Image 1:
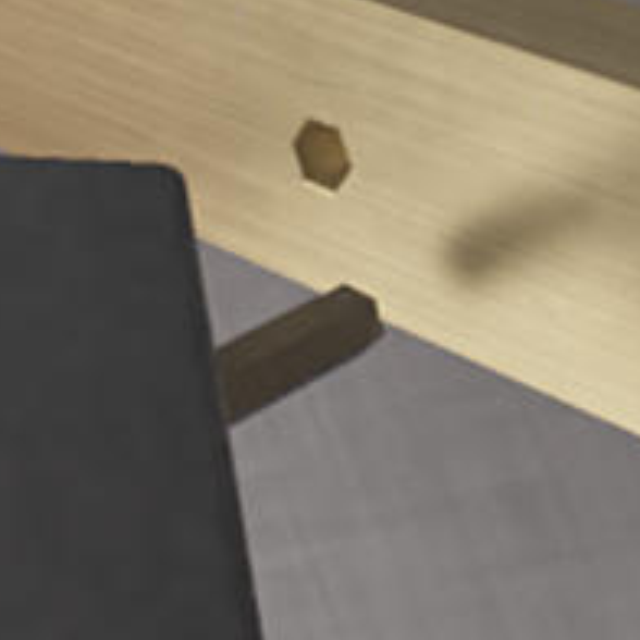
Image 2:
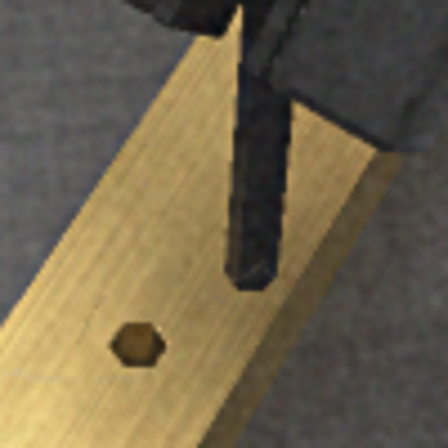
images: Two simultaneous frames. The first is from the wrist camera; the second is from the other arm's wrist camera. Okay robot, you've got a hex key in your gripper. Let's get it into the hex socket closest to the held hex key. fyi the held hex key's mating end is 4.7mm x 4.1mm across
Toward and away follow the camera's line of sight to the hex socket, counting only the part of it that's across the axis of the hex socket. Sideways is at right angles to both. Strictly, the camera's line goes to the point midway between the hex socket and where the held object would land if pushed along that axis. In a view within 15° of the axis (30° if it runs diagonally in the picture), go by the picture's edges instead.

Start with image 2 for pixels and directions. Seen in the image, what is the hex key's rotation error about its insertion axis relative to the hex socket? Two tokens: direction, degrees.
clockwise 7

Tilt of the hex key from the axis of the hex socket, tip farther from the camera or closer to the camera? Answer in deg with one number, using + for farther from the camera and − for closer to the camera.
-10

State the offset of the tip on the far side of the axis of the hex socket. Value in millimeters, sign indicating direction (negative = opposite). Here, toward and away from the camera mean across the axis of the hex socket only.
4.3

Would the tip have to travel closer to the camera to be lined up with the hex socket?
yes

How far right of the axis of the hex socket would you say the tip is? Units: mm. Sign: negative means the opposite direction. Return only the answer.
9.6

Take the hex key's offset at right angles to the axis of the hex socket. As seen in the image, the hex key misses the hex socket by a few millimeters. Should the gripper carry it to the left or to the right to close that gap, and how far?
To the left, 9.6 mm
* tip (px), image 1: (355, 317)
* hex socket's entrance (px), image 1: (320, 156)
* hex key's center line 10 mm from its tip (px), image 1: (270, 362)
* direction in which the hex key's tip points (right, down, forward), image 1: [0.64, -0.15, 0.75]
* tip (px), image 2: (250, 276)
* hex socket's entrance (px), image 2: (138, 344)
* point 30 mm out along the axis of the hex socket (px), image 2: (142, 130)
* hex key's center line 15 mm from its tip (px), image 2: (261, 147)
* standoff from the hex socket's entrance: 5.3 mm
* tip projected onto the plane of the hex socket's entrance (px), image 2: (247, 310)
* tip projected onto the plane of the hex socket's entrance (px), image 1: (408, 293)
